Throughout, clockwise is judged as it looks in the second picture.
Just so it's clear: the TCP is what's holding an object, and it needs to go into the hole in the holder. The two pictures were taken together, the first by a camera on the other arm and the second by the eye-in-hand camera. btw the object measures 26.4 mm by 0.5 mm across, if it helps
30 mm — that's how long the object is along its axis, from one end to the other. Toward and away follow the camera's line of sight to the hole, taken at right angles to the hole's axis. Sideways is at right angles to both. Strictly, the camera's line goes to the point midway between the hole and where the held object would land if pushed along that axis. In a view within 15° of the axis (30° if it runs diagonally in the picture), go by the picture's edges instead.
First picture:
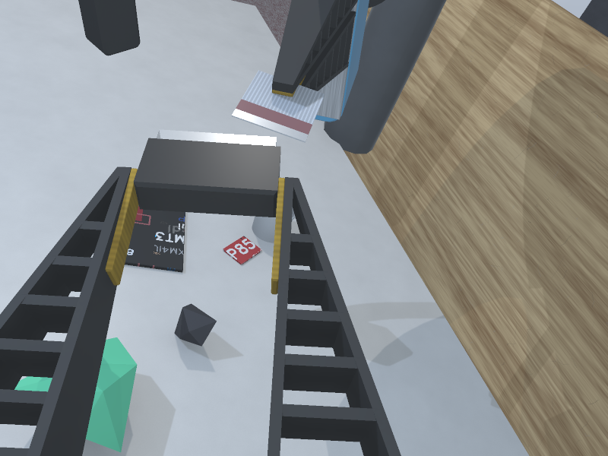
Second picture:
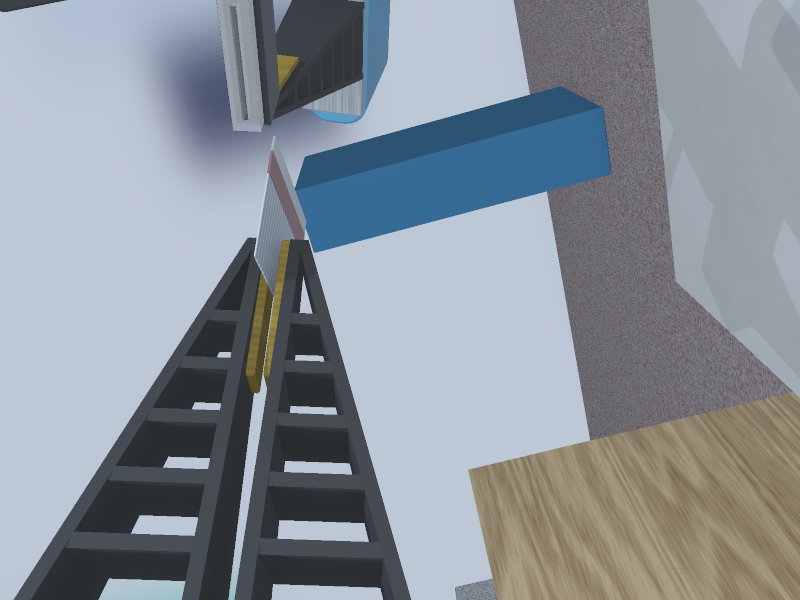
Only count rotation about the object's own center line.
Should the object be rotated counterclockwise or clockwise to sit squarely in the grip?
clockwise
